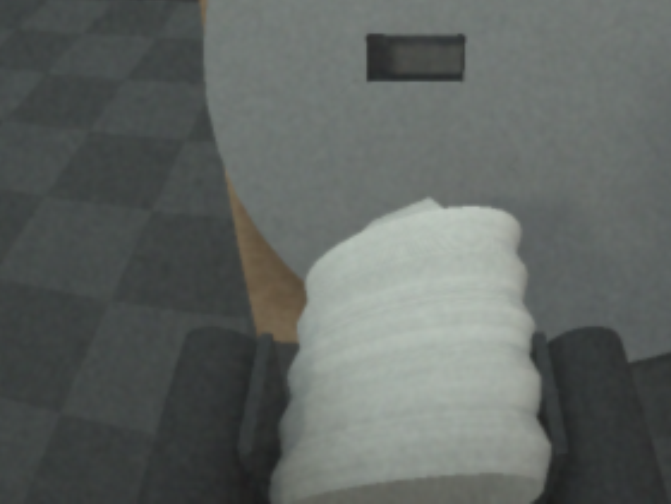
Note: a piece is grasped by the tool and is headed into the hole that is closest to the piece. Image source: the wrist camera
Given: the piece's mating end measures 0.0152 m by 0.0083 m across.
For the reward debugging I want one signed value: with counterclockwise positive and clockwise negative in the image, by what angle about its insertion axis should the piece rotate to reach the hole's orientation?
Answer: -31°
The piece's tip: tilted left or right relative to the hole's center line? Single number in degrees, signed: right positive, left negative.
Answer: 1
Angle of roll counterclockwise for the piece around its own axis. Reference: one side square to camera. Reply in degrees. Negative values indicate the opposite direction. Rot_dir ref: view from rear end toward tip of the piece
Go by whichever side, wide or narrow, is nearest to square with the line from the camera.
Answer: 32
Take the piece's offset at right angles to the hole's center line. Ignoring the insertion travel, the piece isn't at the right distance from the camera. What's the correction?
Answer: Bring it closer to the camera.
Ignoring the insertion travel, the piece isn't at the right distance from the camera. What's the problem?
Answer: It's too far from the camera.
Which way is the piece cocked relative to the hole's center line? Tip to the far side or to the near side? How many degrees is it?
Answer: Near side, 1°
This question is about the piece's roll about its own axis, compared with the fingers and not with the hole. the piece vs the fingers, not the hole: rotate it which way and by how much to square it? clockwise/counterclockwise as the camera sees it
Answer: clockwise, 31°
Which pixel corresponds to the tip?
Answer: x=410, y=220
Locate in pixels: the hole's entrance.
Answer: x=415, y=59
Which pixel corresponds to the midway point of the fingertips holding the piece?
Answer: x=402, y=380
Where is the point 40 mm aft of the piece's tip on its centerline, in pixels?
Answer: x=401, y=468
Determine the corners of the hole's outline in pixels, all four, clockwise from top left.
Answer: x=367, y=35, x=464, y=35, x=462, y=81, x=368, y=81
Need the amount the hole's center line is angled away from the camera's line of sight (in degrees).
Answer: 29°
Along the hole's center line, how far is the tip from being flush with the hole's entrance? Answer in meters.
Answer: 0.0241 m
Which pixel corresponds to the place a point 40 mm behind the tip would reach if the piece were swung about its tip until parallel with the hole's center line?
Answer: x=409, y=465
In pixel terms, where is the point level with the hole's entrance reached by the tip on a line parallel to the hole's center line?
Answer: x=410, y=127
